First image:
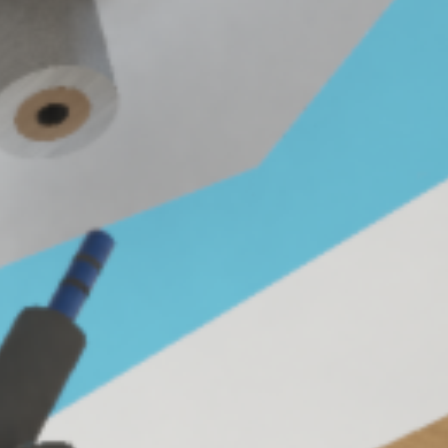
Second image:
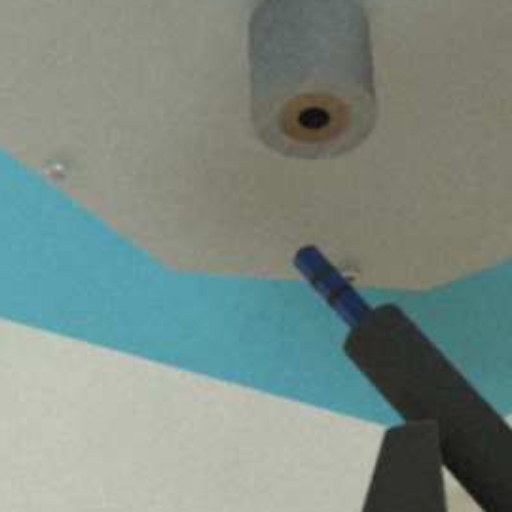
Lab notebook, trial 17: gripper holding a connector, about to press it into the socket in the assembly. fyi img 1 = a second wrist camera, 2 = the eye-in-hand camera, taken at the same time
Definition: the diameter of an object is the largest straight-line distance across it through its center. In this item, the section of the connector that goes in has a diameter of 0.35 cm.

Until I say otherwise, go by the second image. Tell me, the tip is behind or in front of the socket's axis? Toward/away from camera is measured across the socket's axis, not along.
behind
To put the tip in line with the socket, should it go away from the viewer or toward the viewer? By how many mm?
toward, 1 mm
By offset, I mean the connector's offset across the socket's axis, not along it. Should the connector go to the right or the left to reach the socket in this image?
The right
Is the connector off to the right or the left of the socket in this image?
The left
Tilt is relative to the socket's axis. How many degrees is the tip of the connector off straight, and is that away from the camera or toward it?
3.6°, away from the camera
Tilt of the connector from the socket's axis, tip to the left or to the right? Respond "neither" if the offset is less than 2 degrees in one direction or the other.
left
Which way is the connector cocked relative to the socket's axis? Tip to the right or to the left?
left
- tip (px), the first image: (102, 236)
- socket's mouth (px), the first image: (52, 114)
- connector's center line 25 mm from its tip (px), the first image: (8, 409)
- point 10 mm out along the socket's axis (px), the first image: (65, 178)
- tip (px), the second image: (302, 253)
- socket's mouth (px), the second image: (314, 118)
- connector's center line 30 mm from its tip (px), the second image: (459, 427)
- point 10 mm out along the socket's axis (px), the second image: (317, 181)
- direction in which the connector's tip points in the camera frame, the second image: [-0.59, -0.69, 0.42]
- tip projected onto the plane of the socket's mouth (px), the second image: (296, 126)
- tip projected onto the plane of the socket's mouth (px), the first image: (73, 106)
